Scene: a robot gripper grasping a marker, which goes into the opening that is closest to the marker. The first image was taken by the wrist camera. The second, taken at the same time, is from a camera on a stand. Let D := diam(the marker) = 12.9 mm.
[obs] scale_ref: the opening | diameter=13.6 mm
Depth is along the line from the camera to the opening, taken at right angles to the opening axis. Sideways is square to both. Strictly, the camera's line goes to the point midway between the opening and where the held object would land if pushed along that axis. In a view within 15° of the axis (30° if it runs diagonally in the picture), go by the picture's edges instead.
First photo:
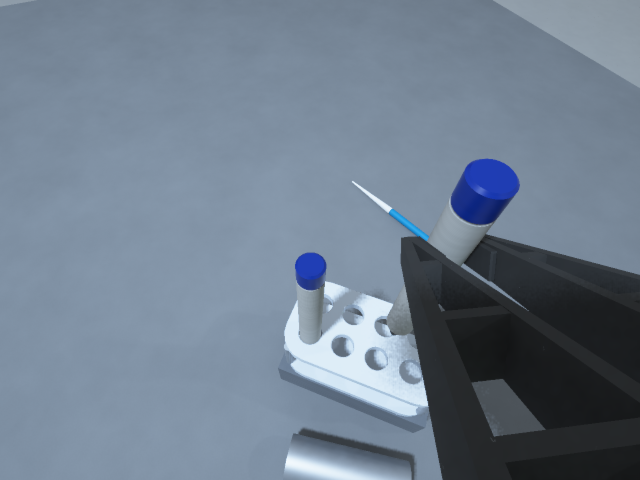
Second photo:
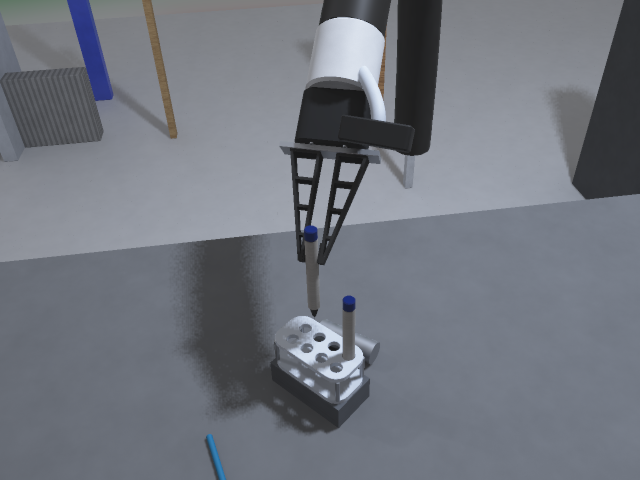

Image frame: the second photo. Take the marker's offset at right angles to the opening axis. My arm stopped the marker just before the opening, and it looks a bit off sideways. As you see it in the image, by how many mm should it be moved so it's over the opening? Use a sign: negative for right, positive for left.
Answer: -4.4 mm

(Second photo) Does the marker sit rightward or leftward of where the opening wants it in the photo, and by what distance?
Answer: Leftward, 4.4 mm

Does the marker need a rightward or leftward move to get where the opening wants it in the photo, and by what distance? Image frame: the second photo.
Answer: Rightward, 4.4 mm

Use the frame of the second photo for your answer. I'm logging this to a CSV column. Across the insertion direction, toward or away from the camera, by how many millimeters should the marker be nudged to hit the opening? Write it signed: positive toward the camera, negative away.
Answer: -1.8

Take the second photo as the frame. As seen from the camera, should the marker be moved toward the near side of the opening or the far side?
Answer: far
